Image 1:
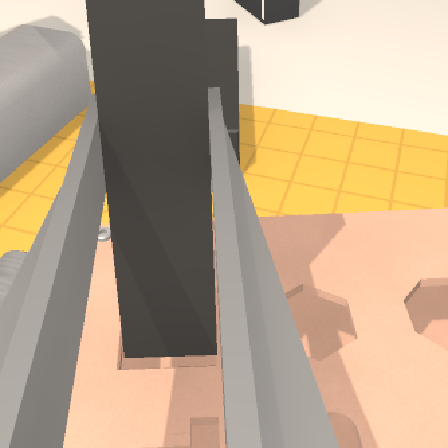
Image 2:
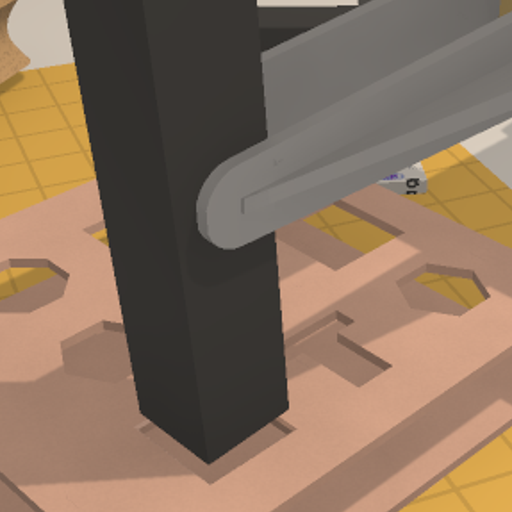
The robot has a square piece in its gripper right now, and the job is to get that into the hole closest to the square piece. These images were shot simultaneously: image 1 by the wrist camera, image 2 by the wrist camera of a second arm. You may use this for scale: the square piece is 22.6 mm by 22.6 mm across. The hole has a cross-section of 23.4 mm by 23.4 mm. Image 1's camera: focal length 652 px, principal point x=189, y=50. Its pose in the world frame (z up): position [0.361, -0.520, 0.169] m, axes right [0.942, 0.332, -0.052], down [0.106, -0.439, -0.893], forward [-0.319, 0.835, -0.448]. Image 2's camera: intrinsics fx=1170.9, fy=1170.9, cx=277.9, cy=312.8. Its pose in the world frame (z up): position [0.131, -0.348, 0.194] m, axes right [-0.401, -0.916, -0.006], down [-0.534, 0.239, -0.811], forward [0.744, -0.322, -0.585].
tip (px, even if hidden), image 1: x=172, y=322
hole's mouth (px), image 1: x=167, y=326
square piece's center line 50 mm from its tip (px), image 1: x=160, y=156
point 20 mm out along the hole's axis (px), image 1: x=162, y=269
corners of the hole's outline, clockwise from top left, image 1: x=126, y=293, x=210, y=289, x=214, y=363, x=119, y=367
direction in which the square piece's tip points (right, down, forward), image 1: [0.04, 0.92, 0.38]
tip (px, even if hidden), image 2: x=214, y=413
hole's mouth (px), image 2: x=215, y=428
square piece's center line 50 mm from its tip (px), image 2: x=188, y=218
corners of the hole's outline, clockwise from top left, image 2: x=137, y=427, x=220, y=379, x=292, y=428, x=209, y=482
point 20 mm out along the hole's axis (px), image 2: x=211, y=353
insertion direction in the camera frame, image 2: [0.01, 0.81, 0.59]
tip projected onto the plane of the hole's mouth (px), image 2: x=215, y=422
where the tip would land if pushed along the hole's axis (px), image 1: x=172, y=329

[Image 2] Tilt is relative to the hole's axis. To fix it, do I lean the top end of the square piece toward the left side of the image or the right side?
Right side

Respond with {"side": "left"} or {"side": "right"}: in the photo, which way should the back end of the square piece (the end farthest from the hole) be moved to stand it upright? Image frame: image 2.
{"side": "right"}

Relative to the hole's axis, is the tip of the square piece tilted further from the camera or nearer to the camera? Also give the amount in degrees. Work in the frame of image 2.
further, 2 degrees

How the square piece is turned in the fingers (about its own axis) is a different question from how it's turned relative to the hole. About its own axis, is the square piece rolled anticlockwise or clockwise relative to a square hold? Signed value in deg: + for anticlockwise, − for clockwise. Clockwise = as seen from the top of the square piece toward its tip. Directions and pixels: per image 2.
0

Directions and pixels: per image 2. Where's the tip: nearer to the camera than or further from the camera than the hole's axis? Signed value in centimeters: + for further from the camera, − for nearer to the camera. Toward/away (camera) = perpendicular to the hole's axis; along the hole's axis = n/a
0.18
